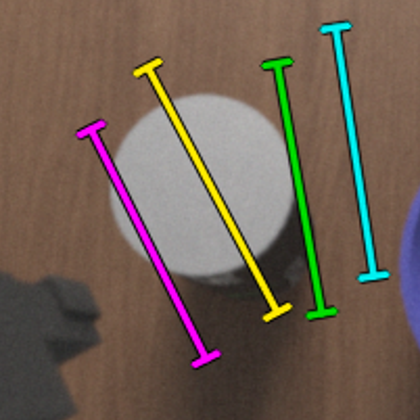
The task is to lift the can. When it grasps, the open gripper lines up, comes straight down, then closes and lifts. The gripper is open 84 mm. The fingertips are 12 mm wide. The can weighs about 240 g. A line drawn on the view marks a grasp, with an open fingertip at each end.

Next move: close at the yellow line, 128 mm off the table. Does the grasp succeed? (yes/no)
yes
